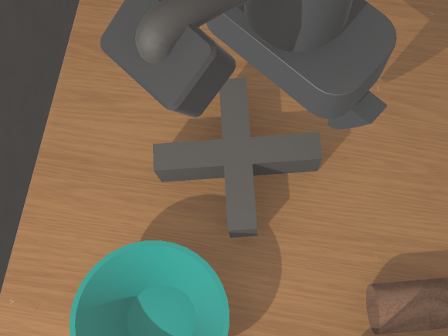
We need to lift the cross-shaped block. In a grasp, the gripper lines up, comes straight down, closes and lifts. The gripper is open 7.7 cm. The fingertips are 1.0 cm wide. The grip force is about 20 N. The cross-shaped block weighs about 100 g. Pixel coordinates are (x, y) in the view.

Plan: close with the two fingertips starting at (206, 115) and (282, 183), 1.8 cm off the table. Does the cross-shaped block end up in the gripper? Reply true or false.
true
